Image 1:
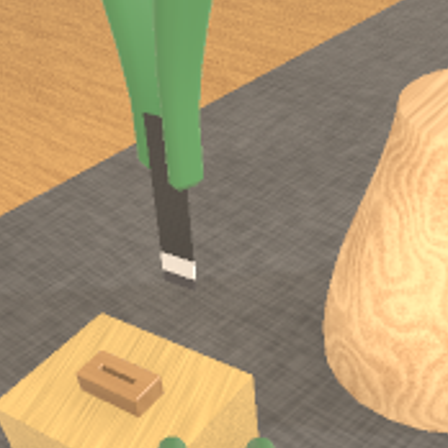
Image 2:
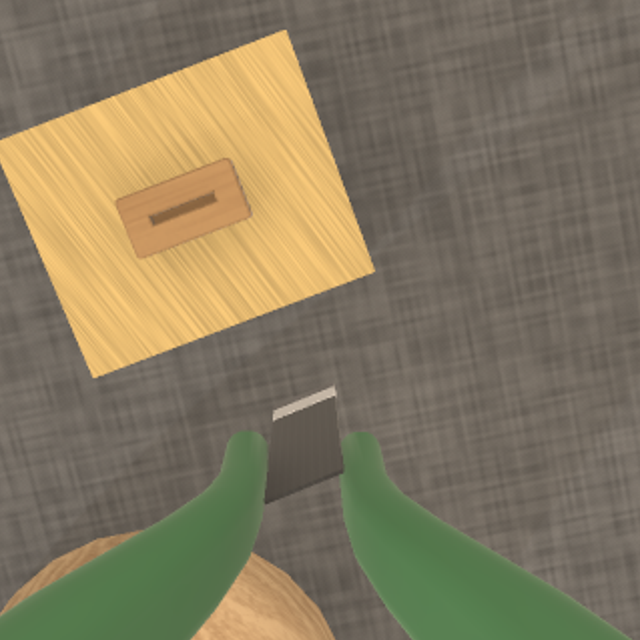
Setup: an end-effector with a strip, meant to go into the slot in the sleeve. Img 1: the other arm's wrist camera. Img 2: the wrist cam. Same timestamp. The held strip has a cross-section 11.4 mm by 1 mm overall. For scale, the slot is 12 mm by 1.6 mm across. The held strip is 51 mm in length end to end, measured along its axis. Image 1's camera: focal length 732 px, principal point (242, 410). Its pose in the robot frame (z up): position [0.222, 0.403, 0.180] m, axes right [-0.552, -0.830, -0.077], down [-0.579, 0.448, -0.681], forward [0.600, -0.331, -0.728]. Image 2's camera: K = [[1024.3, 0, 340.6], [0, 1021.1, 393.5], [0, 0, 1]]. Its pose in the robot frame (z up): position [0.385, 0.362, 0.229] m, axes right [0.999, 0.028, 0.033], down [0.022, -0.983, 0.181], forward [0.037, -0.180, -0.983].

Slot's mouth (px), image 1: (117, 373)
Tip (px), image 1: (180, 284)
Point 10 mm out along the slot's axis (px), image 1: (109, 346)
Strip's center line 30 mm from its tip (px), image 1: (170, 193)
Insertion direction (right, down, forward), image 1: [0.08, 0.68, 0.73]
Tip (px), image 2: (304, 395)
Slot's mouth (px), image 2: (182, 208)
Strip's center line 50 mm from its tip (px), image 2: (304, 485)
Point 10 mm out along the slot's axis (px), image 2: (175, 208)
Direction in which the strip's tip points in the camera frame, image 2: [-0.03, -0.24, 0.97]
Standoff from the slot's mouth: 0.9 mm
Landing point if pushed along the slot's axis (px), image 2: (304, 394)
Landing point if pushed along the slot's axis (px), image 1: (180, 287)

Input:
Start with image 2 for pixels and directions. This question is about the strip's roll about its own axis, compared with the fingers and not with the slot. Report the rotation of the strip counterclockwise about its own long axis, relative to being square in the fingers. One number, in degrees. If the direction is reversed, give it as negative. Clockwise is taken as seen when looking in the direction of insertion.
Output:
23

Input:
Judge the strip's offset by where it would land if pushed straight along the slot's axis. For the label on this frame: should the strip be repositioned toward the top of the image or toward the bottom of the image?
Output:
Top

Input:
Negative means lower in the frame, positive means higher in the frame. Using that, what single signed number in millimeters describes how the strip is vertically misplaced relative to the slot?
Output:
-33.1 mm

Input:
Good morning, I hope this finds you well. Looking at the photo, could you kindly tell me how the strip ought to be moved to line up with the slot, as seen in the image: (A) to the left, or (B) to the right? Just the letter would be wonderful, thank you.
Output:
A

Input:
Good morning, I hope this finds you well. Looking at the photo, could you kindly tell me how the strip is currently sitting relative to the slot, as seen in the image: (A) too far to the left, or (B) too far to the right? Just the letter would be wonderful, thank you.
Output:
B

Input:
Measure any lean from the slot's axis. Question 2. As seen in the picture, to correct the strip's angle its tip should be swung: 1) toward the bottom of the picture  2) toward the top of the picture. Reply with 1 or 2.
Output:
1

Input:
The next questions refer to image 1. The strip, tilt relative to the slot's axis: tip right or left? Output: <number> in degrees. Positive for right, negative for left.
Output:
-3

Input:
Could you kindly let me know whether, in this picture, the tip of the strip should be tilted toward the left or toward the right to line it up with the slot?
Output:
The tip should be tilted toward the right.
